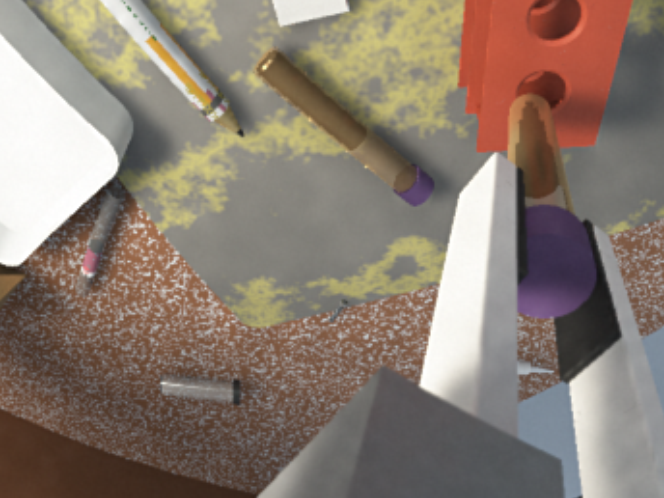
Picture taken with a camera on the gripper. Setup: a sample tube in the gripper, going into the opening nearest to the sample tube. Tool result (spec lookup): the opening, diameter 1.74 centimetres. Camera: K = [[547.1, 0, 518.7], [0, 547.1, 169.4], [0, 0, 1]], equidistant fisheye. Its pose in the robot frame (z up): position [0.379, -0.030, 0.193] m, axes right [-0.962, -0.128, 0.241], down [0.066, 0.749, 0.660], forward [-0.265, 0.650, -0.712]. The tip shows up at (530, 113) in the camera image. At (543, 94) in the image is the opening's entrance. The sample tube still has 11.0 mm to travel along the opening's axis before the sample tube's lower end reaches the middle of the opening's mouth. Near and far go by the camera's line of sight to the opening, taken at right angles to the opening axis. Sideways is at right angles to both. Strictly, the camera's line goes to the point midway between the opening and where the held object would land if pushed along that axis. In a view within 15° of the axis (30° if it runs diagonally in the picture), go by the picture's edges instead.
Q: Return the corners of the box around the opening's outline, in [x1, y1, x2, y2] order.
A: [518, 73, 567, 114]
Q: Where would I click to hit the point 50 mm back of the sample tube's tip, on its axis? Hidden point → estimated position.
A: (535, 170)
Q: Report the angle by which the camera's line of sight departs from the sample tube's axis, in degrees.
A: 16°
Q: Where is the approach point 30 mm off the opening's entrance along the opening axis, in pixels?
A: (570, 149)
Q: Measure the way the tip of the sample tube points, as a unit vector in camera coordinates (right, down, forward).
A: [-0.01, -0.37, 0.93]
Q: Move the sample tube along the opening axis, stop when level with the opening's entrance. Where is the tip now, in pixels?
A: (521, 94)
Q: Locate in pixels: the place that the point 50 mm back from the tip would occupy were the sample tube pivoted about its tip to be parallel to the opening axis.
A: (579, 226)
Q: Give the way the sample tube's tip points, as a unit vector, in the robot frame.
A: [-0.26, 0.33, -0.91]
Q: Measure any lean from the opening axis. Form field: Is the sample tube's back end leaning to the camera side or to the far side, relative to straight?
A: The back end leans 25° to the camera side.
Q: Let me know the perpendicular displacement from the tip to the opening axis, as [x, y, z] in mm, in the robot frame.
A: [-7.7, 0.3, 0.0]
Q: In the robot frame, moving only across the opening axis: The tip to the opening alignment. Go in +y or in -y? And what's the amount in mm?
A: +y, 0.3 mm
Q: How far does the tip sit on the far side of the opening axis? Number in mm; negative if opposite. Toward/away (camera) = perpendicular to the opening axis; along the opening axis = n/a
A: -3.9
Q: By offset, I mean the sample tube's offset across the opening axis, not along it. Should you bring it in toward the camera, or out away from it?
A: Out away from it
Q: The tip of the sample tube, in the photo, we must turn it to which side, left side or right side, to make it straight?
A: left
